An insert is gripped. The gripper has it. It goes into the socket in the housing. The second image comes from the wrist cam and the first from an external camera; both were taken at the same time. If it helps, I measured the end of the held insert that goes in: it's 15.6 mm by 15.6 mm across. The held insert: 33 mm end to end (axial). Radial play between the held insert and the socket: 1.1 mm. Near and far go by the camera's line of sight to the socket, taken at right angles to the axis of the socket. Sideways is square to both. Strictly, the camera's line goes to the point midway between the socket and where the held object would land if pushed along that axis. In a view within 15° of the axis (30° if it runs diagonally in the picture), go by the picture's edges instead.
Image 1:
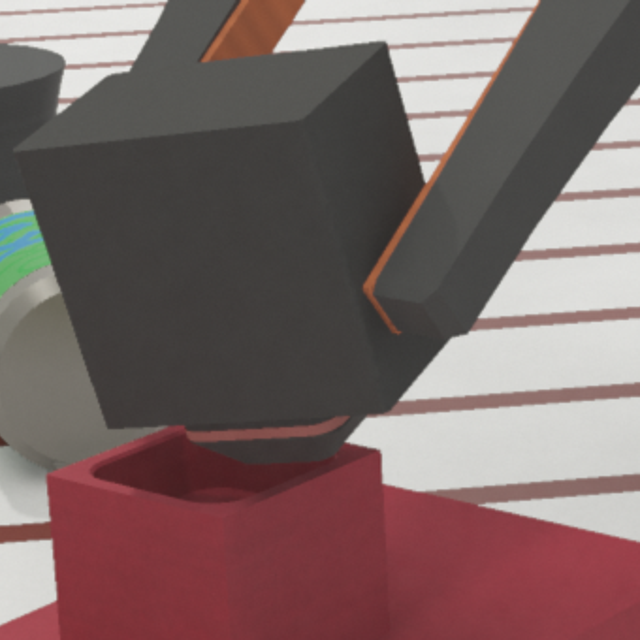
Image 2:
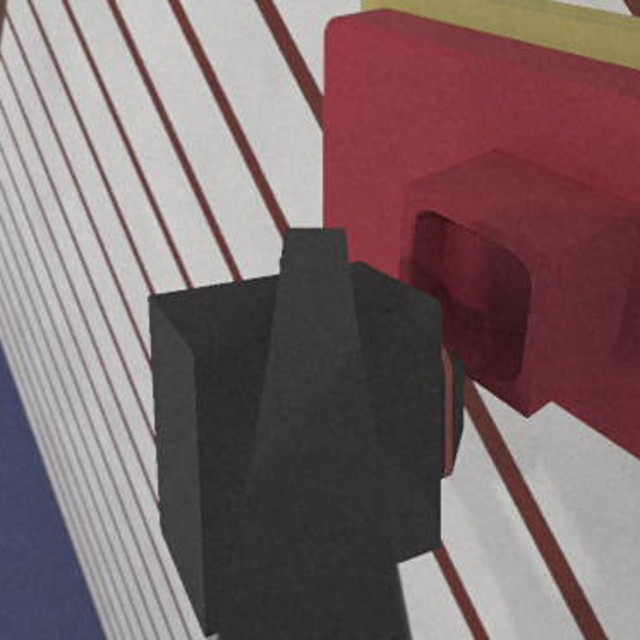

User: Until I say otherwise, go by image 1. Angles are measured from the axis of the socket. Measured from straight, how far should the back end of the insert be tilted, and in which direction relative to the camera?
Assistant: 5°, away from the camera

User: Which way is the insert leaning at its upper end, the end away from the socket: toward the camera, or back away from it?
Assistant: Toward the camera

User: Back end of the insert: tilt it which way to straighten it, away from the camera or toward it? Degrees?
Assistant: Away from the camera, 5°

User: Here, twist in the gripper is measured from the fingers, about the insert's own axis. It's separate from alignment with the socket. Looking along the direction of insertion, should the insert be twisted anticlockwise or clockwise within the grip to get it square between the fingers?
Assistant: clockwise

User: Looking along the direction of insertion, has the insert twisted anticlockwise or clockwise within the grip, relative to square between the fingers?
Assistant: anticlockwise

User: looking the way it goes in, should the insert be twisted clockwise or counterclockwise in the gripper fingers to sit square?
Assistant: clockwise

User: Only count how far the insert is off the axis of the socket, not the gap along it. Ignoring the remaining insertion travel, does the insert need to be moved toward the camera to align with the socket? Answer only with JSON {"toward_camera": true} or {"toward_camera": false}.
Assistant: {"toward_camera": false}

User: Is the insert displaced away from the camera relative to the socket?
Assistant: No

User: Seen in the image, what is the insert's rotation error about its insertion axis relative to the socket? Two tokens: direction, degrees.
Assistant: anticlockwise 14

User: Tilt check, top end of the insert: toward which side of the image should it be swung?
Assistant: Right

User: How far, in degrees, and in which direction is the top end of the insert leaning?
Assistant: 13° to the left

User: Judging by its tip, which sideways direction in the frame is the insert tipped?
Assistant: Right

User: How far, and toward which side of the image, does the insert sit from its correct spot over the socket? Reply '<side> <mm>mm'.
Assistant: right 8mm

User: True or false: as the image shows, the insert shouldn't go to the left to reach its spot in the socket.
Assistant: False
